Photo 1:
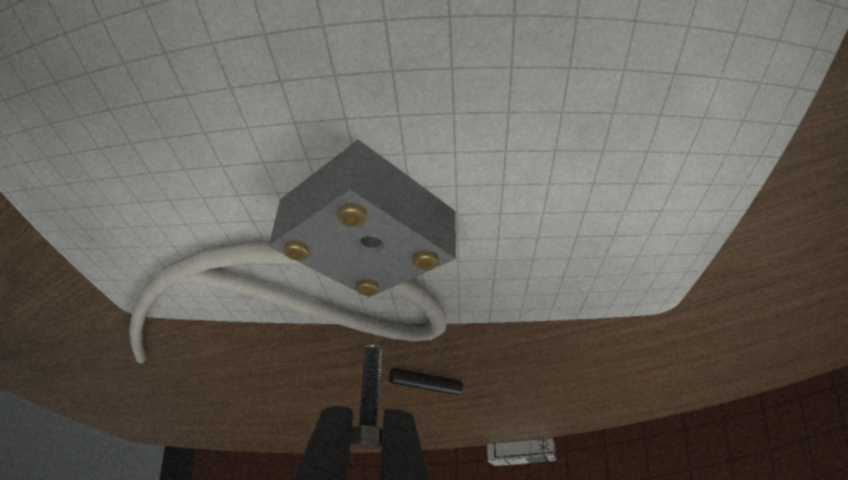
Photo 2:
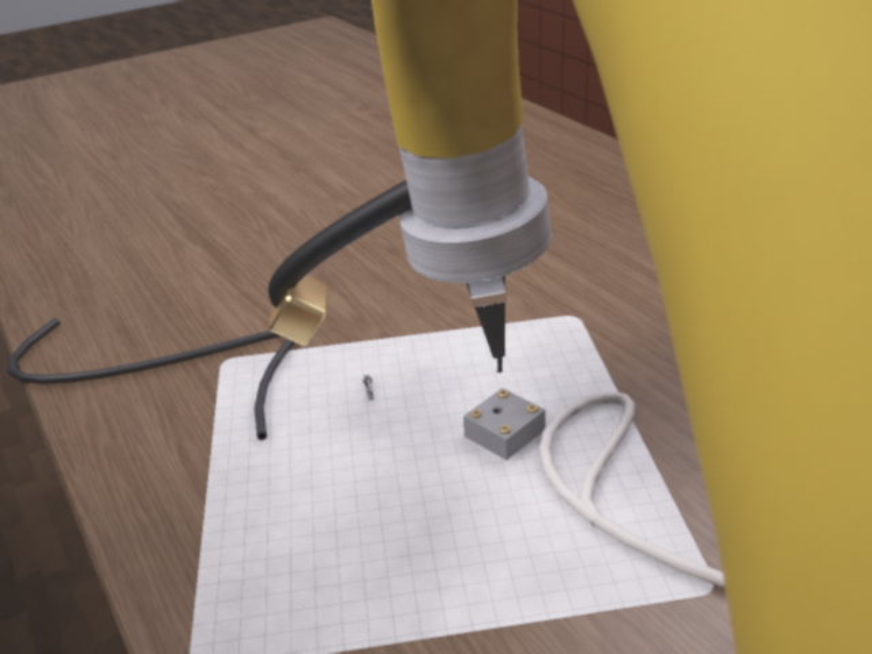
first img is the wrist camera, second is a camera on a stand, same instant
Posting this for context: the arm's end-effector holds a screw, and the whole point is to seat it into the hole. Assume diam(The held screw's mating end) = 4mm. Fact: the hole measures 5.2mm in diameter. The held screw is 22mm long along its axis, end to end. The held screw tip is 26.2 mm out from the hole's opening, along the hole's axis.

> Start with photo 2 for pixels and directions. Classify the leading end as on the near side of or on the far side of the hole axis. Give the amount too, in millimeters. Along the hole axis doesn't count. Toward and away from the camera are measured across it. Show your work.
Photo 2: leading end at [499, 371], hole at [497, 410]
Photo 1: leading end at [373, 348], hole at [370, 244]
Let g be the gap along the axis, d the offset away from photo 2's camera, and s the offset to the right in photo 2
s ≈ 1.8 mm
In photo 2 it looks 22.1 mm out along the axis: 0.78 g + 0.62 d = 22.1
In photo 1 it looks 2.7 mm across the axis (right is positive): 1.0 d + 0.04 s = 2.7
Solving: g = 26.2 mm, d = 2.6 mm
Answer: 2.6 mm to the far side
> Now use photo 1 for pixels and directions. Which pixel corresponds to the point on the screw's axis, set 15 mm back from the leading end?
[368, 413]
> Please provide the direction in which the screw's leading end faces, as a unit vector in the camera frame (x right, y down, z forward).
[0.02, -0.82, 0.57]
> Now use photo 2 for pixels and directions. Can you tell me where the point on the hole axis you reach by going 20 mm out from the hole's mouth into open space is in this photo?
[496, 382]
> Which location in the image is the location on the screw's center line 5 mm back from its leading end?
[499, 364]
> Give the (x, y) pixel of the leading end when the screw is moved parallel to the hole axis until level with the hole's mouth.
[500, 407]
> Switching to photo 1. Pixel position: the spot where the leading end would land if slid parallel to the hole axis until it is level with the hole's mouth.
[381, 249]
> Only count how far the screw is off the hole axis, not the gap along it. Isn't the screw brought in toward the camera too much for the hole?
No
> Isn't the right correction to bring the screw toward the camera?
Yes
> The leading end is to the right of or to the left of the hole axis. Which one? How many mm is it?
2.7 mm right
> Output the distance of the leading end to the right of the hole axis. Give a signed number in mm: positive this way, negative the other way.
+2.7
